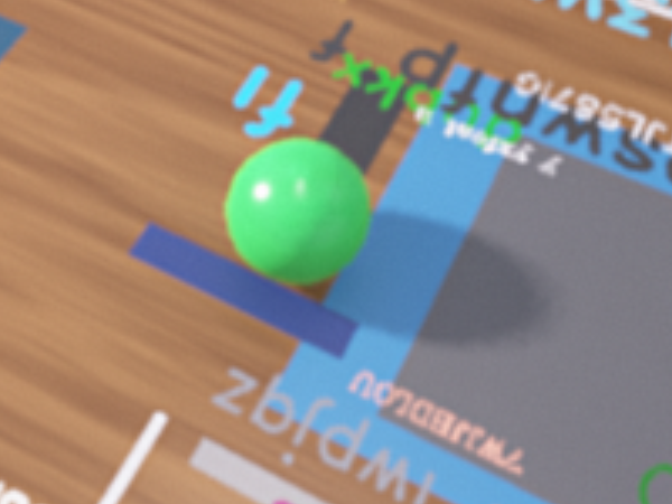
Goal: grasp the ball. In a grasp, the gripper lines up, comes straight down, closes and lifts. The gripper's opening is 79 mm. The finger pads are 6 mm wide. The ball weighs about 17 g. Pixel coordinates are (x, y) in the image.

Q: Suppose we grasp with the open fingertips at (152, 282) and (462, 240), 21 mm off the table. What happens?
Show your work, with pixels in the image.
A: Way in: clear.
The fingers overlap it by 11 mm from their tips.
They meet a corner or a slope.
That's too steep for friction to hold.
Answer: It slips out as the fingers close.
